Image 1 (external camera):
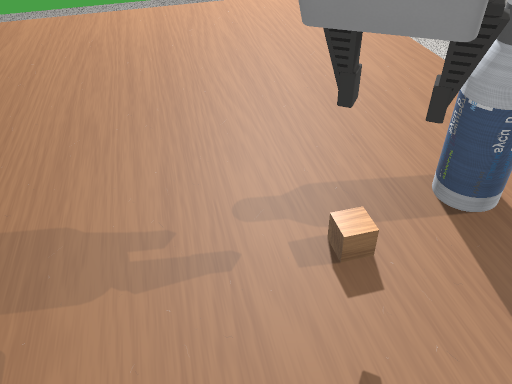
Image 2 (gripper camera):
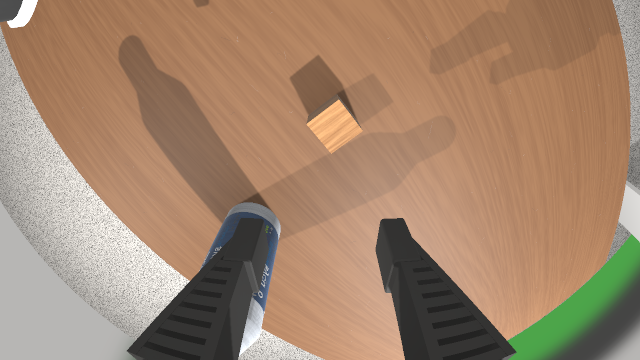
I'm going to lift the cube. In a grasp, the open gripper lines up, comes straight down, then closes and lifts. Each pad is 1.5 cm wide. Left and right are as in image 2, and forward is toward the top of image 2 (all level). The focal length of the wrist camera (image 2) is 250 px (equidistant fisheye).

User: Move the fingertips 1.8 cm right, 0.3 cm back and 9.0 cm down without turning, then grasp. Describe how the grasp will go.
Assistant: It slips out as the fingers close.

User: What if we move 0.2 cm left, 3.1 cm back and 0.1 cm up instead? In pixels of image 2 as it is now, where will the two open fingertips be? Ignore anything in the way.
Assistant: (270, 284) and (363, 285)

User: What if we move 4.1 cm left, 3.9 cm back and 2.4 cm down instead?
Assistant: (216, 255) and (287, 259)

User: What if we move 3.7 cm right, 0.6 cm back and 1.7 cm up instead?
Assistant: (363, 280) and (469, 269)

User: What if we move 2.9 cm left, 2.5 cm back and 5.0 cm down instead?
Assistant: (241, 213) and (310, 214)
